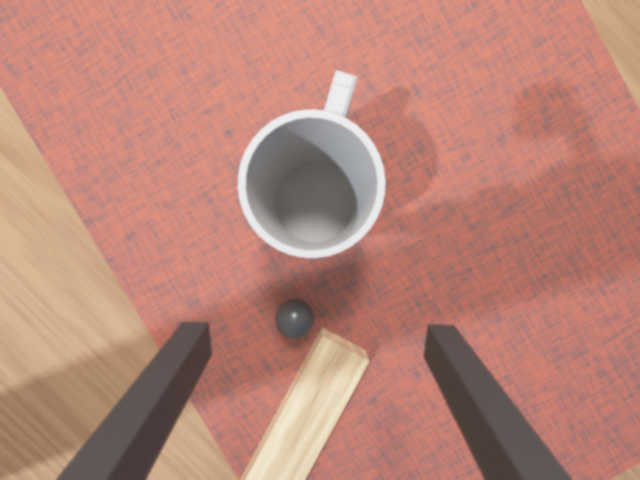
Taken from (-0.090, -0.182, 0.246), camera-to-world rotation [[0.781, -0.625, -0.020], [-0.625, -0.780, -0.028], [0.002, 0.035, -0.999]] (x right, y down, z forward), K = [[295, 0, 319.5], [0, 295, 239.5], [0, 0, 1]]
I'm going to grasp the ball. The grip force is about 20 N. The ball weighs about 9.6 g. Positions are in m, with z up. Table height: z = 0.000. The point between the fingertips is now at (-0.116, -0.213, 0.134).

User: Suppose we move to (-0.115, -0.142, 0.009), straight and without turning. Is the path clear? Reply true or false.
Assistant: false
